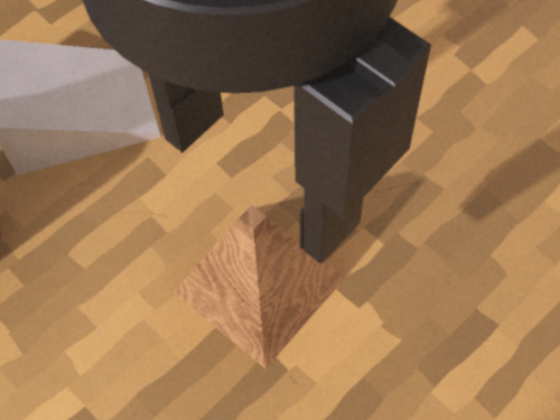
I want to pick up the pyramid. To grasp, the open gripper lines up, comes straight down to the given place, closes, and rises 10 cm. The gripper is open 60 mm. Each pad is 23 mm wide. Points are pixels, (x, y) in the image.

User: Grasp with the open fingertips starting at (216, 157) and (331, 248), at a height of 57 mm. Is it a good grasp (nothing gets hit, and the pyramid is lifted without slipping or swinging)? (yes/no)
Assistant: yes
